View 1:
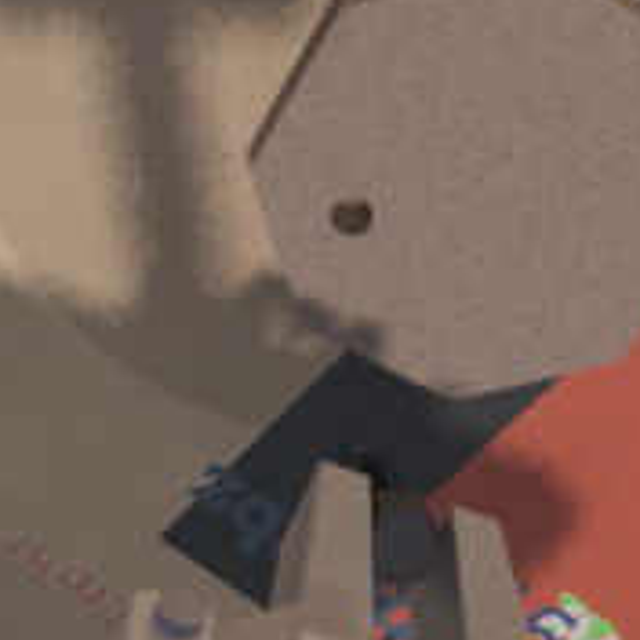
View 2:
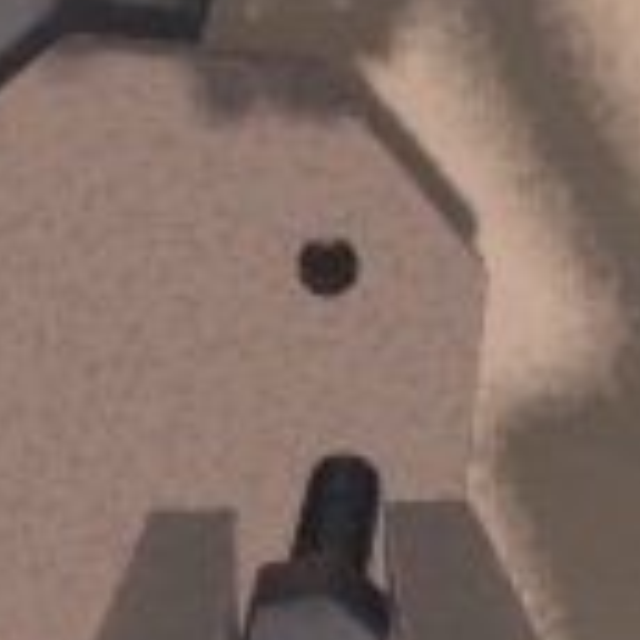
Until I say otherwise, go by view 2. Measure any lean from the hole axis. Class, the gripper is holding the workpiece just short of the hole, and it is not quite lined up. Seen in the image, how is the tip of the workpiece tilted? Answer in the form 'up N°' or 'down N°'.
up 9°
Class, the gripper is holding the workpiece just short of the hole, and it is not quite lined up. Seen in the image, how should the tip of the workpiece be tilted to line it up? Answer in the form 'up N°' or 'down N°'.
down 9°
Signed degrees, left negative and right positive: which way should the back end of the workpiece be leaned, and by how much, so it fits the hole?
+7°
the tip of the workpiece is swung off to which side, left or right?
right
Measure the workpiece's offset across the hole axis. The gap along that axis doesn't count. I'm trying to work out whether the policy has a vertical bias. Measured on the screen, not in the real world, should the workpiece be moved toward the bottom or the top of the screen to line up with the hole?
Top
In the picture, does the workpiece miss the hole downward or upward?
It misses downward in the picture.
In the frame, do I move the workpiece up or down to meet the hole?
up
